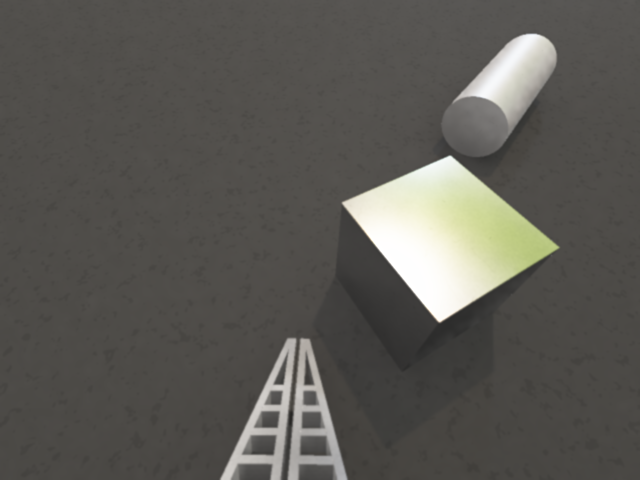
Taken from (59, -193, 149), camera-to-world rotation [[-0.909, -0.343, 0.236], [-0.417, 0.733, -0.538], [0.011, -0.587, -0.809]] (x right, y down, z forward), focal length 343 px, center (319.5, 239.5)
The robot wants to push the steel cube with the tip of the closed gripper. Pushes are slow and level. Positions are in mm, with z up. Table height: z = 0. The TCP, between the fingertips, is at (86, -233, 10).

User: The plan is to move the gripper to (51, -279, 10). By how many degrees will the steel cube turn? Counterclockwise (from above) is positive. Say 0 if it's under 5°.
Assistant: 0

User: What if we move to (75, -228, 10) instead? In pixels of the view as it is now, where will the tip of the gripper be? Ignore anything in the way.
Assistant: (318, 368)

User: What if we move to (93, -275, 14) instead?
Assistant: (324, 254)

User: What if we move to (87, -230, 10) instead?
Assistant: (292, 351)

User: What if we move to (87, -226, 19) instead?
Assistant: (285, 351)
